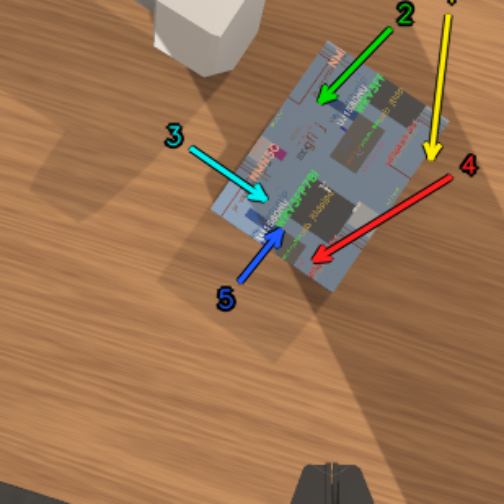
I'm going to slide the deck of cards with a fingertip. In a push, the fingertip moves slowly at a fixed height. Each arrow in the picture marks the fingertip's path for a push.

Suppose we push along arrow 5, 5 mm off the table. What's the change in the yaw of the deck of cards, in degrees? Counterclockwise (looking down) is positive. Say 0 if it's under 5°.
0
